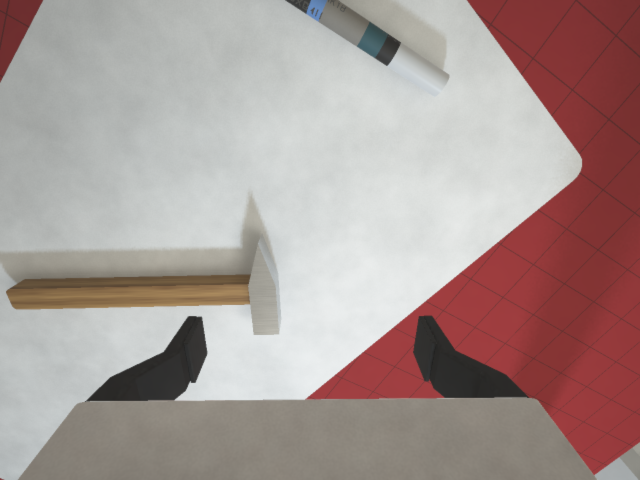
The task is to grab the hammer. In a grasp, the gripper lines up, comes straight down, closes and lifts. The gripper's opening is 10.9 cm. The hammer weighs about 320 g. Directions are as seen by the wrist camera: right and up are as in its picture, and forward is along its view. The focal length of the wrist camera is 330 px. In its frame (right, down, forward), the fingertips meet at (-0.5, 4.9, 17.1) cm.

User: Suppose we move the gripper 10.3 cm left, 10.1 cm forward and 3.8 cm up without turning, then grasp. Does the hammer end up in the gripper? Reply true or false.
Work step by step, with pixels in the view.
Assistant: Open fingertips: (123, 253) and (256, 254)
Their height above the table: 1.1 cm
Way in: a finger hits the hammer at (255, 272).
Answer: false

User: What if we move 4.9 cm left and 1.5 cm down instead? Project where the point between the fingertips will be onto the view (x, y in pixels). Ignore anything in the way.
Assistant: (216, 363)

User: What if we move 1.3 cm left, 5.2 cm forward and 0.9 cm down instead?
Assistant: (294, 326)

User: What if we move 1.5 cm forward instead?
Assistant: (311, 326)

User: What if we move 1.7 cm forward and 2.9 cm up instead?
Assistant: (312, 275)

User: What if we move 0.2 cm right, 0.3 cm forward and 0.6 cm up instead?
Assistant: (315, 321)

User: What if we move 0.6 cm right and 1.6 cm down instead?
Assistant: (322, 366)

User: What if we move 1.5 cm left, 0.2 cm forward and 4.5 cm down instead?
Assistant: (282, 418)

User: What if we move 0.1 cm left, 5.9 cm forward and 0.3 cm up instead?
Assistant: (312, 306)
